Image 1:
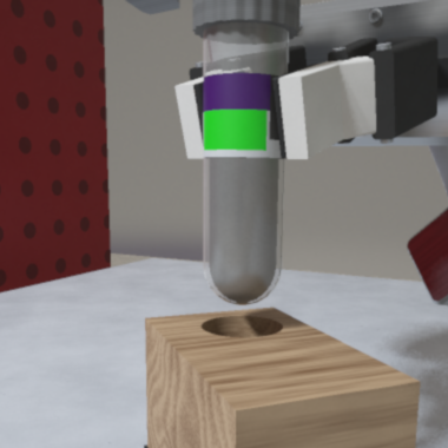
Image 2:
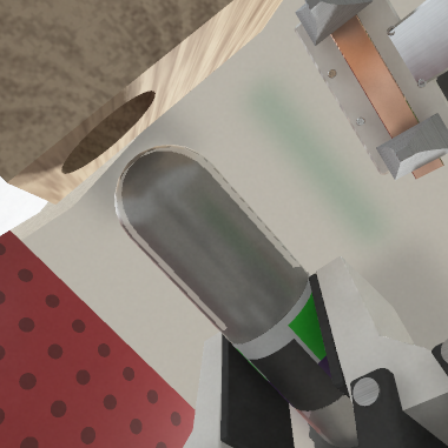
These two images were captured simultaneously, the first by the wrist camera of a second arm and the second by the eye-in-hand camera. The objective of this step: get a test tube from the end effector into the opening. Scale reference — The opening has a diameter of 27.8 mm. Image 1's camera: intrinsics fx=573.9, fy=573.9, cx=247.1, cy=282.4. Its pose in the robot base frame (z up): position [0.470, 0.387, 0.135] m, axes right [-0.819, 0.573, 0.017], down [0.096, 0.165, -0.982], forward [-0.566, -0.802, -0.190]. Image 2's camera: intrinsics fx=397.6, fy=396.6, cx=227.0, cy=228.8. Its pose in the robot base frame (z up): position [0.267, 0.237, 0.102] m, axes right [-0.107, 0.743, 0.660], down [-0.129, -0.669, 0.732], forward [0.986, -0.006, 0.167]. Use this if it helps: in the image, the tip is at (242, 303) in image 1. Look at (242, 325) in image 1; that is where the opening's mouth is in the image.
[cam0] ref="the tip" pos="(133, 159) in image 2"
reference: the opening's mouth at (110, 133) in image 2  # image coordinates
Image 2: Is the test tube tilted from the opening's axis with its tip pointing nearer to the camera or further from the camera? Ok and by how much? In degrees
0 degrees
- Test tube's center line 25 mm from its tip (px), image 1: (243, 229)
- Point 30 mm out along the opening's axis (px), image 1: (243, 237)
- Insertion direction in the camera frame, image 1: [-0.02, 0.98, 0.19]
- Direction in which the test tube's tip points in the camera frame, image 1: [-0.02, 0.98, 0.19]
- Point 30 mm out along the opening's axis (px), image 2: (198, 229)
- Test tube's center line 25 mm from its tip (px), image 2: (205, 237)
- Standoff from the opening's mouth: 7.8 mm
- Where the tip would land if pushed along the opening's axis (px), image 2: (109, 133)
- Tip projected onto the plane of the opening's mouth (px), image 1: (241, 325)
